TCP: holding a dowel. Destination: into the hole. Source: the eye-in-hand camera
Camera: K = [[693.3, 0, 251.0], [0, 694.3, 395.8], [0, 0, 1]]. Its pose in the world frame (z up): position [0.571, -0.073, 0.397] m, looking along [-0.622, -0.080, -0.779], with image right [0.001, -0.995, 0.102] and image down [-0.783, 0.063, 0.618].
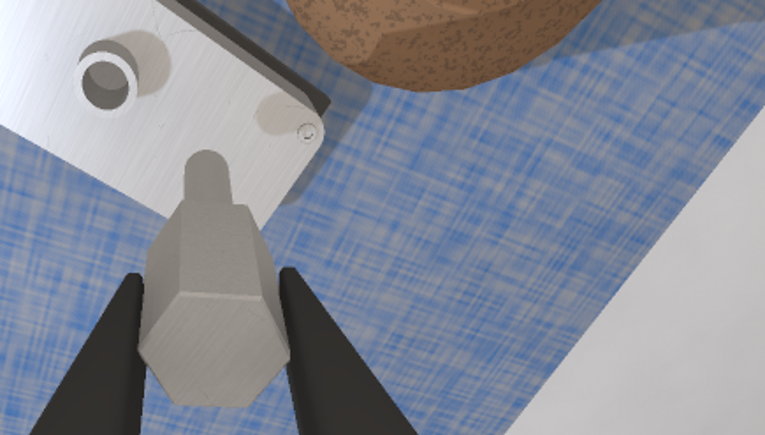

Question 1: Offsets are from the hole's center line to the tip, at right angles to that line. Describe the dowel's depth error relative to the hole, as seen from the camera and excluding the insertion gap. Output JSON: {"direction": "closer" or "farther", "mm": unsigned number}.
{"direction": "farther", "mm": 13.6}
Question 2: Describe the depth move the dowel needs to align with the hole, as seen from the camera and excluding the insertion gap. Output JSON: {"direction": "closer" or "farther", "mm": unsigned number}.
{"direction": "closer", "mm": 13.6}
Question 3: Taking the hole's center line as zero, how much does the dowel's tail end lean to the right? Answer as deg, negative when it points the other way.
-2
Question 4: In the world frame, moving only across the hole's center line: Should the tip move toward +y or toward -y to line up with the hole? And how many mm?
+y, 23.3 mm
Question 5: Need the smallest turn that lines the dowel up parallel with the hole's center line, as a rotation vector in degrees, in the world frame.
[2, -1, 0]
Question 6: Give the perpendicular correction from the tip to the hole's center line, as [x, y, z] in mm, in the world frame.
[16.0, 23.3, 0.0]
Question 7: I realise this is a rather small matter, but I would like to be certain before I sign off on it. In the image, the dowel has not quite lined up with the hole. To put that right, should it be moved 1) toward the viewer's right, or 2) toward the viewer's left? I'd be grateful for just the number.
2
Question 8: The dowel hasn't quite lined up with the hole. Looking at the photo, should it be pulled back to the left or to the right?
It should be pulled back to the left.
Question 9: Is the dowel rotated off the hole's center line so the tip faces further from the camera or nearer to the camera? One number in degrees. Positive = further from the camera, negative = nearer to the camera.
0
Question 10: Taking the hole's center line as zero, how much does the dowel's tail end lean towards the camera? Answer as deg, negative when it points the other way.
0
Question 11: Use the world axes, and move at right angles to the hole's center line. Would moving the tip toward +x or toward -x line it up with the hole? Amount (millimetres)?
+x, 16.0 mm
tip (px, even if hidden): (206, 169)
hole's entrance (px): (105, 86)
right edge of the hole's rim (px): (129, 87)
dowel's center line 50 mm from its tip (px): (211, 264)
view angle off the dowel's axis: 20°
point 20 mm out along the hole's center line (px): (100, 110)
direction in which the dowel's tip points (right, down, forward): [-0.07, -0.61, 0.79]
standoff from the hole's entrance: 15.4 mm
